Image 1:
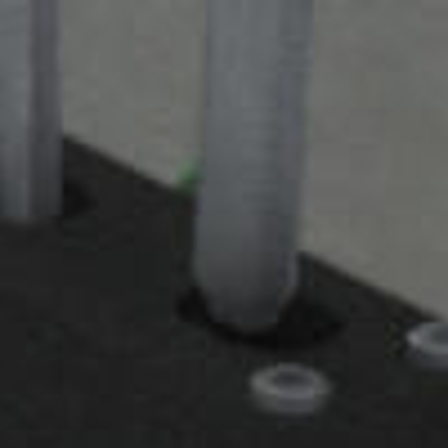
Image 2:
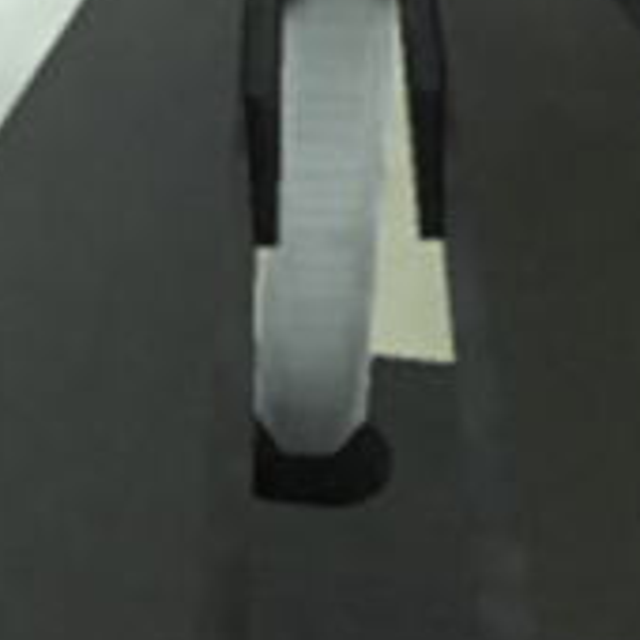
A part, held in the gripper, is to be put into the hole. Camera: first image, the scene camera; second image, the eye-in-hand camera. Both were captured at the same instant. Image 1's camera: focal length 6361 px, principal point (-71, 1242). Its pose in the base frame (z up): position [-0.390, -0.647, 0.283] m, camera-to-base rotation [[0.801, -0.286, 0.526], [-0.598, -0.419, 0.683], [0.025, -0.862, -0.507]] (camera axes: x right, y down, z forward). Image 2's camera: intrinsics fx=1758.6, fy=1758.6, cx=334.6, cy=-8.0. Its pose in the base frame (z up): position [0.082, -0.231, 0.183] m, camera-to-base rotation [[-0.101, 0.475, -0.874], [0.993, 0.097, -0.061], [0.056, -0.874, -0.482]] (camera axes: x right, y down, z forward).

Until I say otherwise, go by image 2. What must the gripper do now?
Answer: Turn the part 7° clockwise, as seen from its top. Then push it straight in.
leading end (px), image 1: (242, 318)
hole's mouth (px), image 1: (260, 316)
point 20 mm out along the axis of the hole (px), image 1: (271, 104)
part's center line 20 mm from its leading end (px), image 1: (253, 106)
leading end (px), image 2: (308, 440)
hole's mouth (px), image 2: (304, 455)
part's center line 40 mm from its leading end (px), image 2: (331, 81)
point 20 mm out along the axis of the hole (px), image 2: (315, 286)
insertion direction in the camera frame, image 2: [-0.06, 0.87, 0.48]
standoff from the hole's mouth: 0.1 mm
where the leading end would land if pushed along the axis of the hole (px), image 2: (308, 441)
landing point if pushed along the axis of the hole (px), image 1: (242, 320)
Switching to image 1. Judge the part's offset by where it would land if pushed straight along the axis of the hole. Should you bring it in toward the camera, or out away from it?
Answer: Out away from it
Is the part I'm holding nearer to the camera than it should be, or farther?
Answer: It's nearer than it should be.
